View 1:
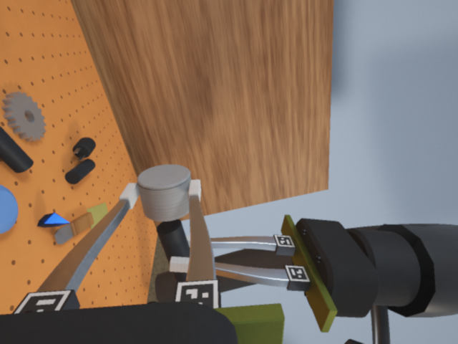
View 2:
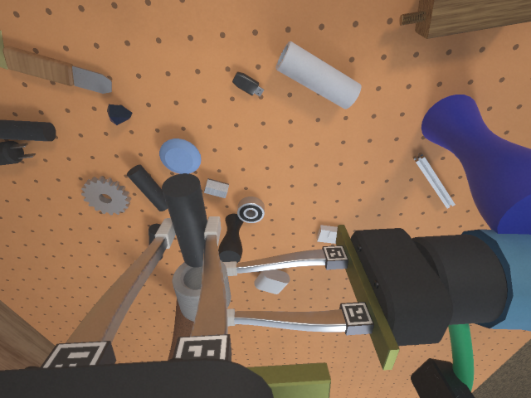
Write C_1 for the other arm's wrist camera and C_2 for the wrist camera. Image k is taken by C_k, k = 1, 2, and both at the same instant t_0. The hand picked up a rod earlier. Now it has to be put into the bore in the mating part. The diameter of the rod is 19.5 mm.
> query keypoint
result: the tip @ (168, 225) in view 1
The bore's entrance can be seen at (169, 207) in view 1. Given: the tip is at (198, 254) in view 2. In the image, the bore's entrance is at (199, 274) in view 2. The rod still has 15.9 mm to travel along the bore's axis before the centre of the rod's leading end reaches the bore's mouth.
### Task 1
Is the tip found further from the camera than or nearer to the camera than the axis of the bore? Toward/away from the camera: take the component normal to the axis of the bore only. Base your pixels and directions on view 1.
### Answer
Nearer

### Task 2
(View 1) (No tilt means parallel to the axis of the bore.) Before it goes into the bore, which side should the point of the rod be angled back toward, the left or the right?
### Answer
It should be angled back toward the right.

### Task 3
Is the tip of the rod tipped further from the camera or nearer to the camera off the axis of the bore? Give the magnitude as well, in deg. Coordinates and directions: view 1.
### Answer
Further, 4°

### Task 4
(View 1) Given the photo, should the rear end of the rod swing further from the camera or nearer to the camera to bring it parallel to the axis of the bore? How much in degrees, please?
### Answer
Further, 4°
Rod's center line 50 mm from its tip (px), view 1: (185, 274)
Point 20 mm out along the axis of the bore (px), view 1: (172, 228)
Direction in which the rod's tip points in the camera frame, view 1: [-0.19, -0.89, -0.40]
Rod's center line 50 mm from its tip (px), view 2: (184, 197)
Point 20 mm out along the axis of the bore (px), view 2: (194, 252)
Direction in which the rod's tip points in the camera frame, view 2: [0.00, 0.74, 0.67]
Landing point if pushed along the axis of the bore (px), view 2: (202, 272)
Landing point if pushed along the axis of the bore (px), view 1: (166, 208)
